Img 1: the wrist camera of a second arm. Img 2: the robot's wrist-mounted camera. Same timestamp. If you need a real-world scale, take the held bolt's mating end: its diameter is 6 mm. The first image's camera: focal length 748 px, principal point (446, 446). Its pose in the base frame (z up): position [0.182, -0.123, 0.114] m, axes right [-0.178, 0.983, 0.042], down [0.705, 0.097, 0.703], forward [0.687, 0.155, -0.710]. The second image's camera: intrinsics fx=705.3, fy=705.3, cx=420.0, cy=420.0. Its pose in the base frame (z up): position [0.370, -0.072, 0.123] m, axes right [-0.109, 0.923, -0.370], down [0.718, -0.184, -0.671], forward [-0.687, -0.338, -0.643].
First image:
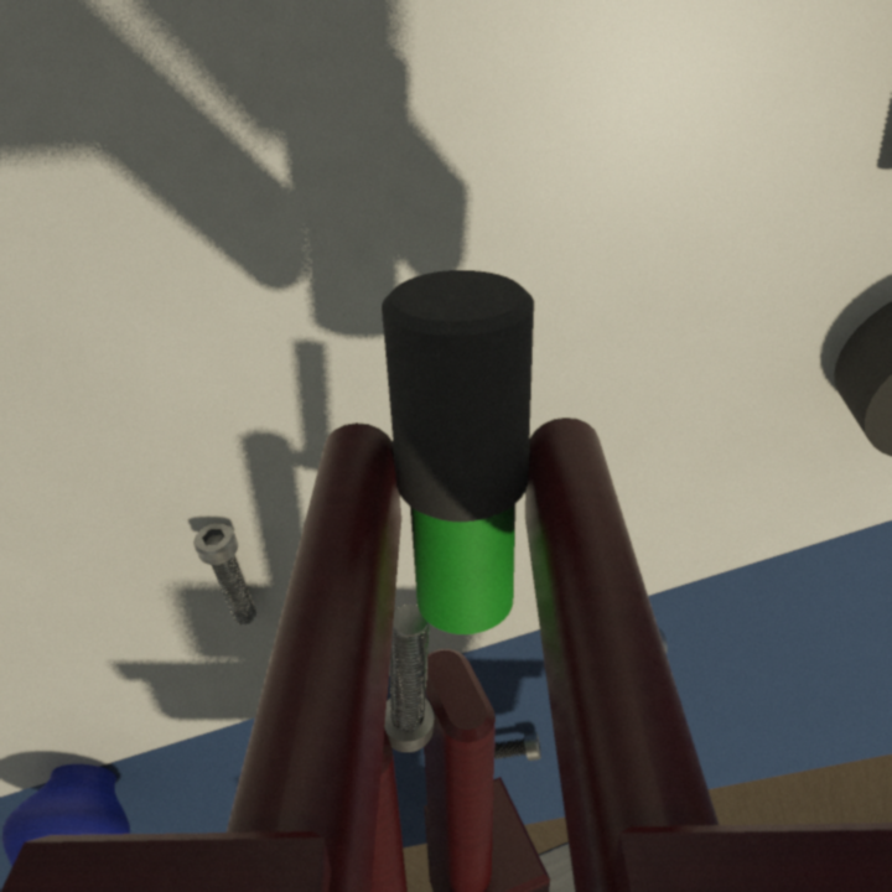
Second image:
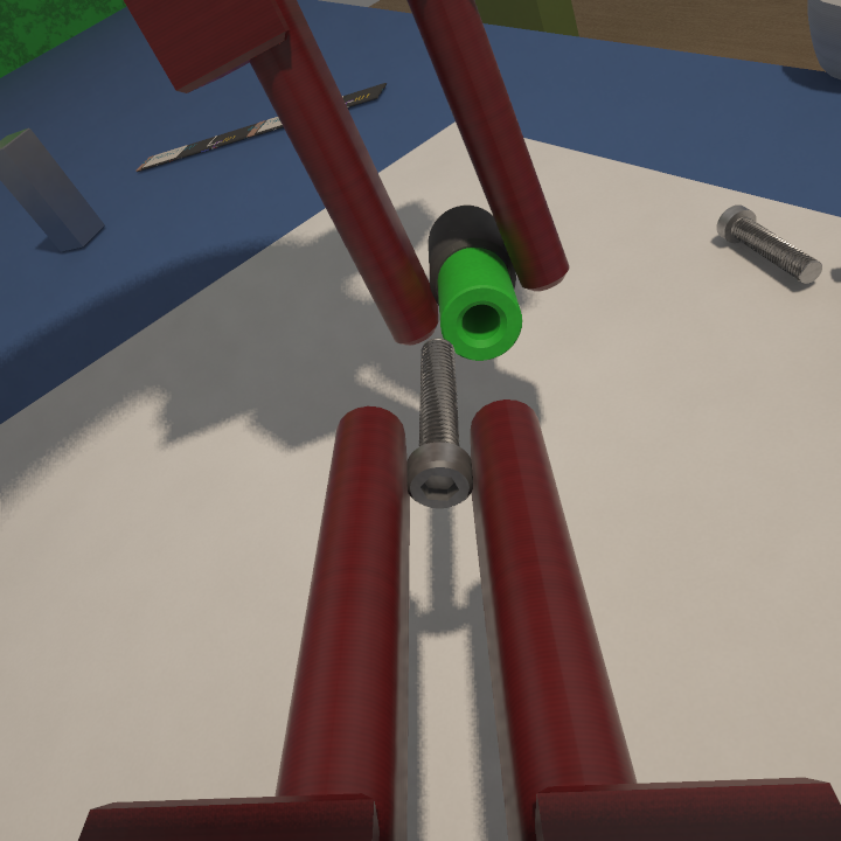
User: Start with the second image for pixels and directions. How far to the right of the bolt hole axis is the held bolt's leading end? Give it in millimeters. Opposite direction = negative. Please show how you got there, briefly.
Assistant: Tip at (437, 351), bolt hole at (481, 324)
Gap along the axis ≈ 3.7 mm
Pushed straight in, it lands at (437, 342)
Its miss has a component of 46.1 px to the left
Scale that way ≈ 5.72 px/mm
Offset = 46.1 / 5.72 = 8.1 mm
Answer: -8.1

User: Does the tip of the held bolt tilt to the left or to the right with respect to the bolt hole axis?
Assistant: Right

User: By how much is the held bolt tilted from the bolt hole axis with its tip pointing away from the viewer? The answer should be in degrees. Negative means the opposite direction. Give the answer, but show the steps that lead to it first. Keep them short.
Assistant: Tip at (437, 351)
30 mm back along its center line: (439, 474)
If it were straight, that would be at (443, 448)
The difference has a component of 27.2 px away from the viewer
At about 5.99 px/mm, that's 27.2 / 5.99 = 4.5 mm
Its back end leans asin(4.5 / 30) = 9° that way, so its tip points toward the viewer
Answer: -9

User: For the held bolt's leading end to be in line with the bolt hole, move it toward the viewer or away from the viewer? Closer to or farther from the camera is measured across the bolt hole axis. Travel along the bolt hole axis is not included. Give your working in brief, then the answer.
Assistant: The second image: tip at (437, 351), bolt hole at (481, 324)
The first image: tip at (410, 619), bolt hole at (465, 599)
Let g be the gap along the axis, d the offset away from the second image's camera, and s the offset to the right in the second image
s ≈ -8.1 mm
In the second image it looks 2.9 mm out along the axis: 0.41 g + 0.91 d + 0.07 s = 2.9
In the first image it looks 2.7 mm out along the axis: 0.71 g - 0.68 d - 0.2 s = 2.7
Solving: g = 3.6 mm, d = 2.2 mm
Answer: Toward
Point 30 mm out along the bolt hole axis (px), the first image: (468, 727)
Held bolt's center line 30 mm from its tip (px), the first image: (407, 721)
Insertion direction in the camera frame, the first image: [-0.03, -0.83, -0.55]
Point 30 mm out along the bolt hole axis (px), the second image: (498, 413)
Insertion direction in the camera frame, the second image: [-0.01, -0.52, 0.85]
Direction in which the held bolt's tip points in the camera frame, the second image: [0.01, -0.65, 0.76]
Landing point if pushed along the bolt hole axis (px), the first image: (408, 601)

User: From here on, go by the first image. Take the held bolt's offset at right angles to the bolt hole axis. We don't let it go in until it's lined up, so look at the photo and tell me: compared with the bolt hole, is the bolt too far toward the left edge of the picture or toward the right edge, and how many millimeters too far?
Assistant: Toward the left edge, 8.4 mm

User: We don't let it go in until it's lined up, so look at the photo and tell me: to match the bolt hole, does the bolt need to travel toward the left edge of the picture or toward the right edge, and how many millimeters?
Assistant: Toward the right edge, 8.4 mm
